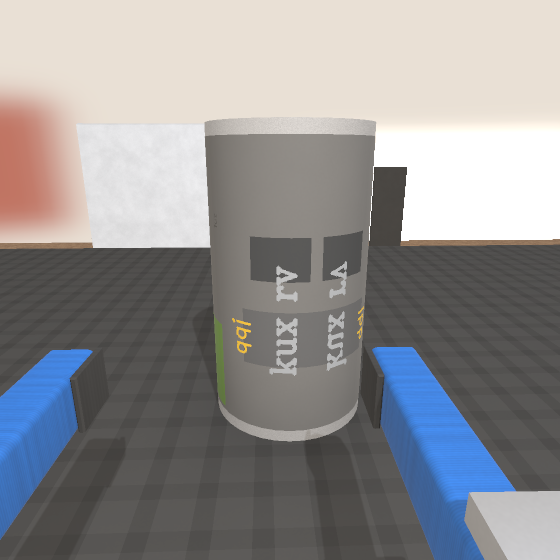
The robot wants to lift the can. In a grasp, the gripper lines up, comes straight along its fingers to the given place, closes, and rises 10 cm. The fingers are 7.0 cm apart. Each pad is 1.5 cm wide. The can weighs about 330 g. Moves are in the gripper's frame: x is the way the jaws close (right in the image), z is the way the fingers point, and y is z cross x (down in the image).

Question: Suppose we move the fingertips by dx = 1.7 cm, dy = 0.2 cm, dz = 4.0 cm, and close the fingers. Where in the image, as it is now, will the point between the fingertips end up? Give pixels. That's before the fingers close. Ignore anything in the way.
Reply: [291, 320]

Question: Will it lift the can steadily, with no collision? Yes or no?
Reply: No

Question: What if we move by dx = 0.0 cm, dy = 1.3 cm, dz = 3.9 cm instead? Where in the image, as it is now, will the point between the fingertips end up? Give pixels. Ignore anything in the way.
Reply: [244, 348]

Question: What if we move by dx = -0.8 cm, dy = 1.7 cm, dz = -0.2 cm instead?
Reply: [206, 426]
